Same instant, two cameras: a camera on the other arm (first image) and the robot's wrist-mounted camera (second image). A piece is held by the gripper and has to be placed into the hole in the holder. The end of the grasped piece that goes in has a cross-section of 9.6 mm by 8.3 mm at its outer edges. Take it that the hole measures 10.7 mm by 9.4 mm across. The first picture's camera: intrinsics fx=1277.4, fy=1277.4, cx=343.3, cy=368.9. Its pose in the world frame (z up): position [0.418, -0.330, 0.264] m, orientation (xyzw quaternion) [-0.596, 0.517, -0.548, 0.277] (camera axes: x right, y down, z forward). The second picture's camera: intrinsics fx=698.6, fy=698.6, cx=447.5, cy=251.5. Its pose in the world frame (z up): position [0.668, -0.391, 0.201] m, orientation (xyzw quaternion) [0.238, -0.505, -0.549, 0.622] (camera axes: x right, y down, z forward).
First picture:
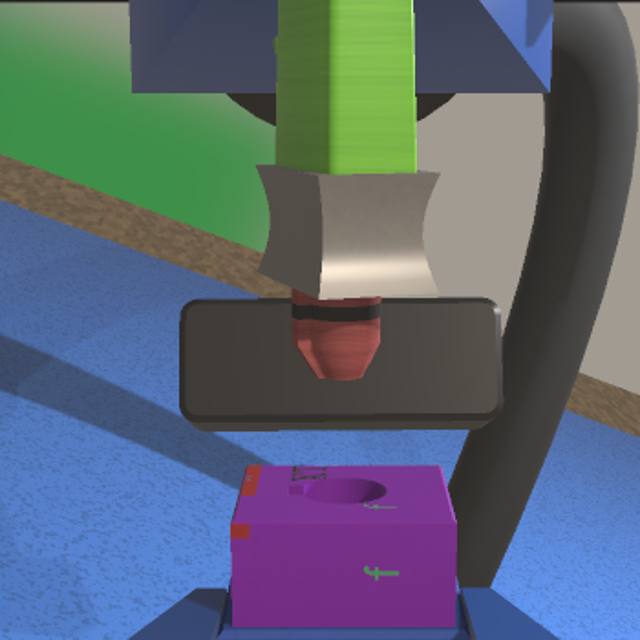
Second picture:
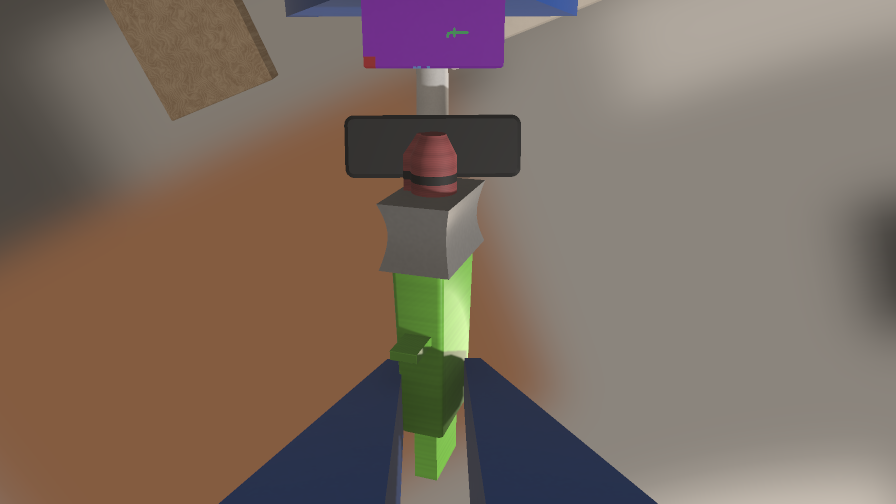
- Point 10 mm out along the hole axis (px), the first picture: [343, 400]
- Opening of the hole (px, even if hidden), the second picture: [433, 63]
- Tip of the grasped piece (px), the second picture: [433, 133]
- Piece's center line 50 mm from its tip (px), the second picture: [435, 383]
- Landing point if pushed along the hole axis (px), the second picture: [432, 65]
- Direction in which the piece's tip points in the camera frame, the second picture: [0.00, -0.94, -0.34]
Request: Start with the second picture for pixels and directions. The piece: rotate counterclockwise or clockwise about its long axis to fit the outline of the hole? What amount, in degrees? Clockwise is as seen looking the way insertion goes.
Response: Clockwise, 20°
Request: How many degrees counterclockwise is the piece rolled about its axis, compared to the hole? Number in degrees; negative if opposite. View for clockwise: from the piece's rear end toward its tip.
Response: +20
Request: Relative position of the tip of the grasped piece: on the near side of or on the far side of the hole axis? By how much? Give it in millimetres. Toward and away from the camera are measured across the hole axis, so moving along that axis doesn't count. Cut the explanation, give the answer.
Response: Near side, 5 mm
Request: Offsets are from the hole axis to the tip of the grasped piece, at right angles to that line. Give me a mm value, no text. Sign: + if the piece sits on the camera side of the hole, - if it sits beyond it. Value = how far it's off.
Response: 5
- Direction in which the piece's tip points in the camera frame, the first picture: [0.00, 0.98, 0.21]
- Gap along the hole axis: 12 mm
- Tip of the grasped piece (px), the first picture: [342, 375]
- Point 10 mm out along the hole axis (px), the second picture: [434, 120]
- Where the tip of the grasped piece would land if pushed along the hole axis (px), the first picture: [342, 476]
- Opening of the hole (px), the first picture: [343, 490]
